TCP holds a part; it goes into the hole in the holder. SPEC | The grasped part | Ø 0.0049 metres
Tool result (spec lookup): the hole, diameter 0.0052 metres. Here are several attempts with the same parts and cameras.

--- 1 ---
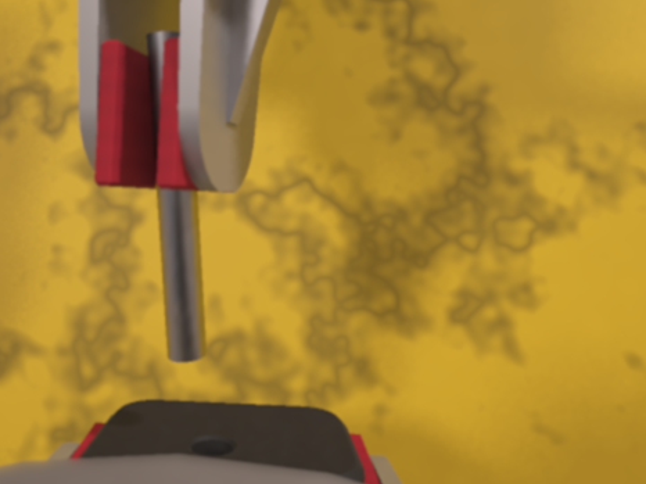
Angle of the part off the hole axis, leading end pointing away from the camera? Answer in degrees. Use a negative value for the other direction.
+9.4
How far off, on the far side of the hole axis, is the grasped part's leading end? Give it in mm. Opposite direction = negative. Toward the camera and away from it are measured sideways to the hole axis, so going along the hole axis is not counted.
+1.5
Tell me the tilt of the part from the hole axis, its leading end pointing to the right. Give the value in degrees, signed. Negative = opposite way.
+6.8
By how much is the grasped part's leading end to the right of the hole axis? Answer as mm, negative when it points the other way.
-3.9
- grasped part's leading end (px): [187, 354]
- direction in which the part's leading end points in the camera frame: [0.04, 0.99, 0.11]

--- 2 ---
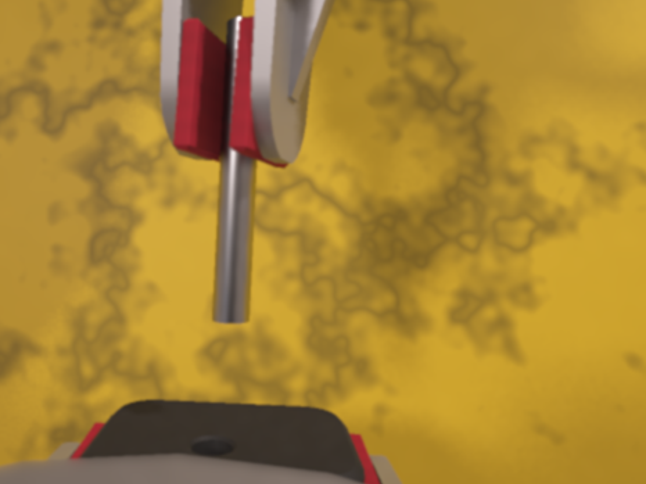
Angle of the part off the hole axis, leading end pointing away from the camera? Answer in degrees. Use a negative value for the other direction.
+0.4
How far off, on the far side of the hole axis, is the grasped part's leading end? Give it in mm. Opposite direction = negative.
+2.9
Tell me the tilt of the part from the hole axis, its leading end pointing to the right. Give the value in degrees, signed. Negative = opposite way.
+0.9
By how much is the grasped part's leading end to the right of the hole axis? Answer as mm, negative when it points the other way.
+1.3
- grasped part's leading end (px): [230, 320]
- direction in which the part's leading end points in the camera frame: [-0.04, 1.00, -0.05]

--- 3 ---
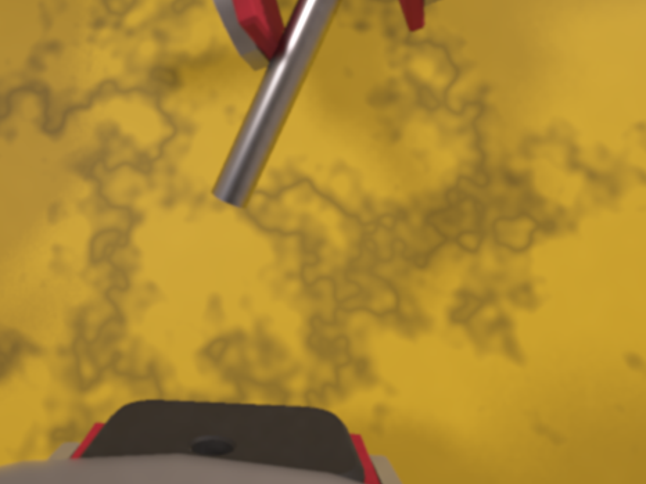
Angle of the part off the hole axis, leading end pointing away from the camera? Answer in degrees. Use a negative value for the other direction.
+13.9
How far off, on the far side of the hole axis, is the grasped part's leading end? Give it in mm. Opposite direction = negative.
0.0
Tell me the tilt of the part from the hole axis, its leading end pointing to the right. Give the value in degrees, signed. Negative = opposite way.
-20.3
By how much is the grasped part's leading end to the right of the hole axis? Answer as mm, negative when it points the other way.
+0.1
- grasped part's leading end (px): [228, 199]
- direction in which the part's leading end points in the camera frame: [-0.42, 0.90, 0.13]

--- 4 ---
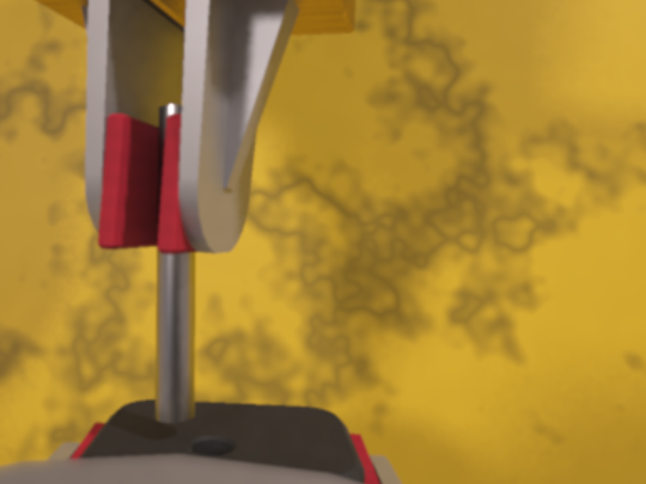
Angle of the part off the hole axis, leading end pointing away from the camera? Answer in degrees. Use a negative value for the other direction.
-1.4
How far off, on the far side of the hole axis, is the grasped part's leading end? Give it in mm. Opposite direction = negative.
+2.2
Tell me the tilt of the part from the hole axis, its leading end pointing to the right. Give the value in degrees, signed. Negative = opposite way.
+3.5
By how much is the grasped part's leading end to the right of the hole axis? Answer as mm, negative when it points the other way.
-4.9
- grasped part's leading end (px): [174, 415]
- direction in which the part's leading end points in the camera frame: [0.01, 1.00, -0.08]

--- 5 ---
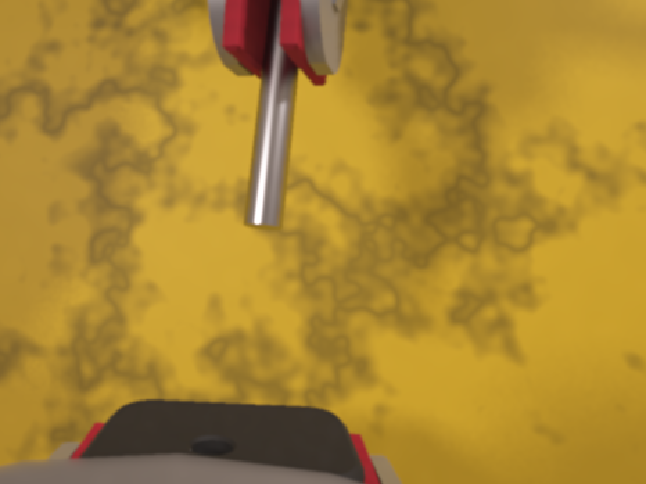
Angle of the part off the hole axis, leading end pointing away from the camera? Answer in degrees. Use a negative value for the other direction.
-9.1
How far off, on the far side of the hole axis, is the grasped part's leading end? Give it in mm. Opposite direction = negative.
-1.1
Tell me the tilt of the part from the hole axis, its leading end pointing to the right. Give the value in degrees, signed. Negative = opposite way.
-3.2
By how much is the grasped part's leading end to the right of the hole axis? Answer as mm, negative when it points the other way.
+4.5
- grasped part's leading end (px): [262, 226]
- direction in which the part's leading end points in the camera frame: [-0.10, 0.97, -0.22]

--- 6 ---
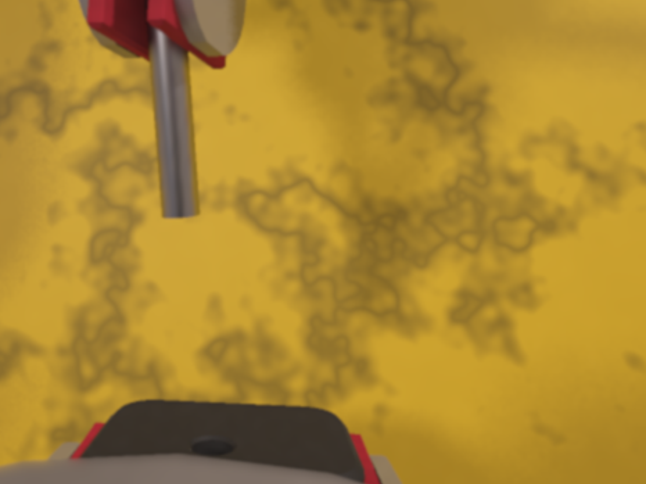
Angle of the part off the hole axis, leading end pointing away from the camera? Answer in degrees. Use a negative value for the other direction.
+8.2
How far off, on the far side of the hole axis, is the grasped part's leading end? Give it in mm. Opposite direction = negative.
+2.8
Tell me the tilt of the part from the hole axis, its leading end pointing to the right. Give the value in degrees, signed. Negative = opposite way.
+7.8
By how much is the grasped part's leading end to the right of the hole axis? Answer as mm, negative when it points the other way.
-5.8
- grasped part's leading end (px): [181, 215]
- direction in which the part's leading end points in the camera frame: [0.06, 0.99, 0.10]
